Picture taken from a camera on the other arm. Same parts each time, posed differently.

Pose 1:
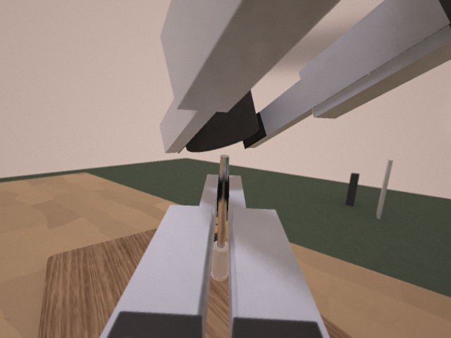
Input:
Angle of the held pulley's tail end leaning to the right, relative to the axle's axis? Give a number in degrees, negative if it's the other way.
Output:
-18
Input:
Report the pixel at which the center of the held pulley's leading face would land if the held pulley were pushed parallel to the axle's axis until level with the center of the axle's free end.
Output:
(221, 153)
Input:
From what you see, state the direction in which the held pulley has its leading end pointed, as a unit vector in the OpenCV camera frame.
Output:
[0.28, 0.89, 0.35]

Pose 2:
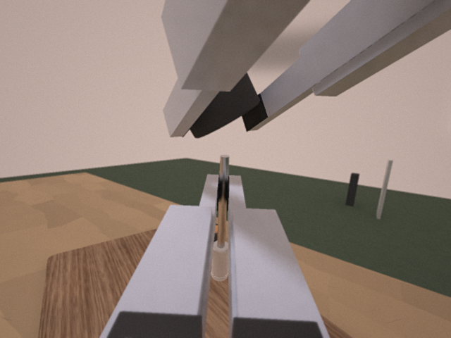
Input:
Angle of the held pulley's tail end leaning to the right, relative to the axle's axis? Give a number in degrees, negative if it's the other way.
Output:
-31
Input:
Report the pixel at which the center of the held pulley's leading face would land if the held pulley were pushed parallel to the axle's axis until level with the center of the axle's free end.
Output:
(225, 151)
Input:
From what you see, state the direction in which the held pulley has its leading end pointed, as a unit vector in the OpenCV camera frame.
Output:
[0.49, 0.82, 0.30]

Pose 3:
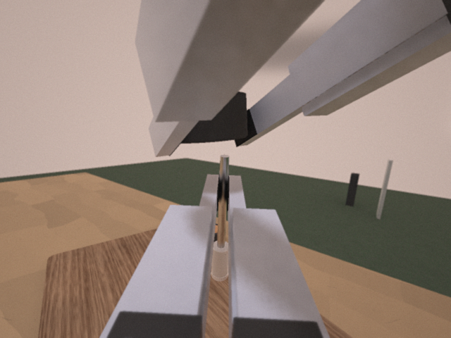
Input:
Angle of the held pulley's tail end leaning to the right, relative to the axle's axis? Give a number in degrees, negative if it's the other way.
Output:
-6
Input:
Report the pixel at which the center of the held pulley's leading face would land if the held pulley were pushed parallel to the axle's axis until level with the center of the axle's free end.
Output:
(208, 156)
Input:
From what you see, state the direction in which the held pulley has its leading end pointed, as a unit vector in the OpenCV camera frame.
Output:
[0.07, 0.97, 0.25]

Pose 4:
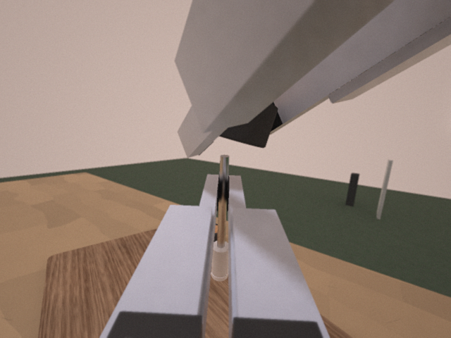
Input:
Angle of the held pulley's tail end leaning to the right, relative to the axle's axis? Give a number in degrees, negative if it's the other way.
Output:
14
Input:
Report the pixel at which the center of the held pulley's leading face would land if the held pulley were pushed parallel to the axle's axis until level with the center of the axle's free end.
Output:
(227, 154)
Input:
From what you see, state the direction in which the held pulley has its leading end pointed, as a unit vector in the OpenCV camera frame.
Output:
[-0.28, 0.94, 0.21]

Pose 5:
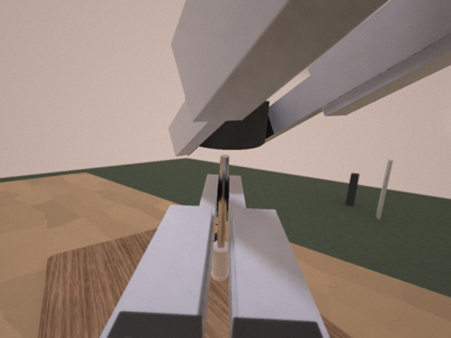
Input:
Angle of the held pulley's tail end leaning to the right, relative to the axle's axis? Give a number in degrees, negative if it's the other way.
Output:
0
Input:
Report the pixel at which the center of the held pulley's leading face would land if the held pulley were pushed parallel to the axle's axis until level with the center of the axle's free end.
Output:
(224, 156)
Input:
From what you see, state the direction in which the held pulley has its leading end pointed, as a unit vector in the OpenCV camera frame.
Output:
[-0.04, 0.93, 0.37]

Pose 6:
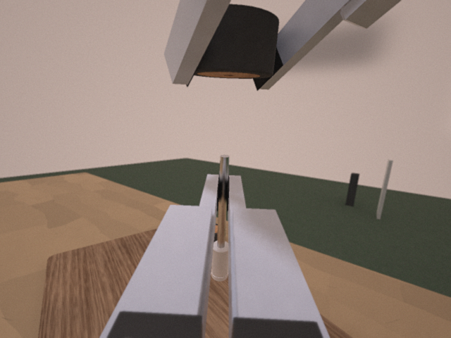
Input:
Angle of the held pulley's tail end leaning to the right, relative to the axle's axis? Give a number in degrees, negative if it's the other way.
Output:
0
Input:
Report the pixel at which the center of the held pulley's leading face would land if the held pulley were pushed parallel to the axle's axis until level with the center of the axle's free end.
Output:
(225, 156)
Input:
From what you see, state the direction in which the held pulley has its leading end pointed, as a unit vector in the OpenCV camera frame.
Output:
[-0.04, 0.93, 0.37]

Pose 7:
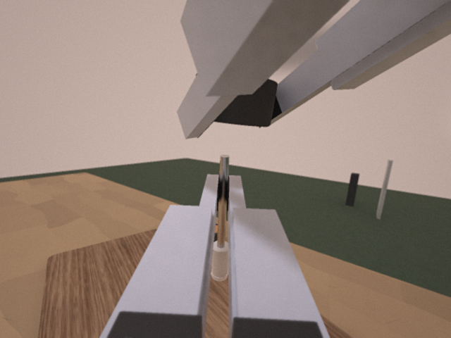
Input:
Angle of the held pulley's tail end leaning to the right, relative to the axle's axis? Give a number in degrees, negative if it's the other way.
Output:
4
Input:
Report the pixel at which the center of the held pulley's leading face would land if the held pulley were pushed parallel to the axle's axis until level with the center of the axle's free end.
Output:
(229, 153)
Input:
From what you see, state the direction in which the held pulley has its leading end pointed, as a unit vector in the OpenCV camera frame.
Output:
[-0.11, 0.95, 0.30]
